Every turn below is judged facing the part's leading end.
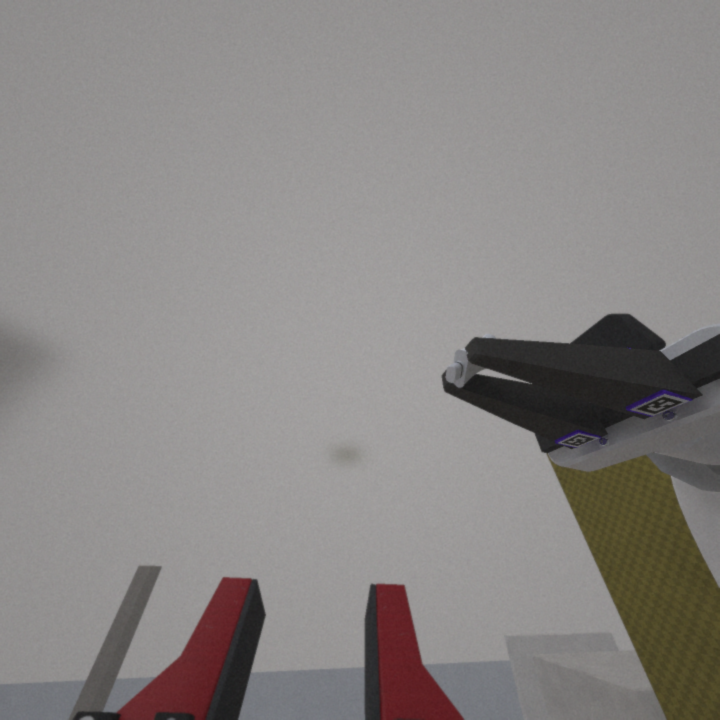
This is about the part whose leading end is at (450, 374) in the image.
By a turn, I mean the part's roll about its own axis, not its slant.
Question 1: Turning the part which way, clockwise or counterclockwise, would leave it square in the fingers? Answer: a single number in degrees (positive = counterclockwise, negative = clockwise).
-28
